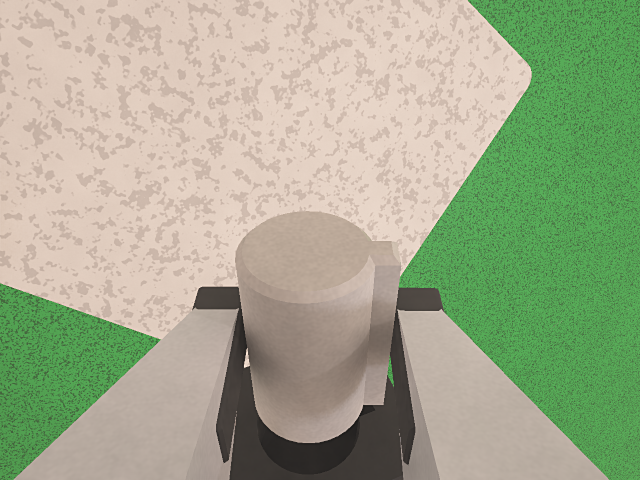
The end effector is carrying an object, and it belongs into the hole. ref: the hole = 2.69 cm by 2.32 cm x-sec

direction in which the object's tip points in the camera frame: [0.00, 0.79, 0.61]
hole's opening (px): (308, 421)
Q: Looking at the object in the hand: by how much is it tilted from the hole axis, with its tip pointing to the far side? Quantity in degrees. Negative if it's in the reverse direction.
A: -7.3
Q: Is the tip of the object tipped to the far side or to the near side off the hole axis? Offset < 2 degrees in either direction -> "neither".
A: near side
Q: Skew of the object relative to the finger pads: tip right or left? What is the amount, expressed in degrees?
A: 0.0 degrees
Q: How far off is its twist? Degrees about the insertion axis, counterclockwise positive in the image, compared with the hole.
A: -22.8
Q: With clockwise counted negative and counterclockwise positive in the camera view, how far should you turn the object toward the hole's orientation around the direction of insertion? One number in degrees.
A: +22.8°
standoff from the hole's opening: 12.4 mm
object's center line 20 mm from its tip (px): (307, 330)
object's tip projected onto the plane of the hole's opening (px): (309, 421)
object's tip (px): (309, 395)
